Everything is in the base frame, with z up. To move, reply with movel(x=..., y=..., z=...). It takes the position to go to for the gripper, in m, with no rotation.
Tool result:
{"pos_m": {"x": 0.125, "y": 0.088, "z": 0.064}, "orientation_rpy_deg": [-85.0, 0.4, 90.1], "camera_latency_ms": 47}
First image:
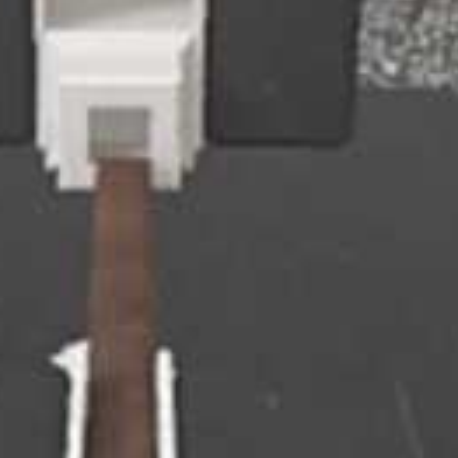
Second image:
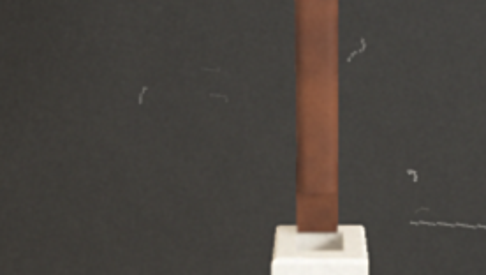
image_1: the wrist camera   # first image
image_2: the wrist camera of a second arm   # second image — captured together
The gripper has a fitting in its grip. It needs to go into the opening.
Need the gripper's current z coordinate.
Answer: 0.064 m
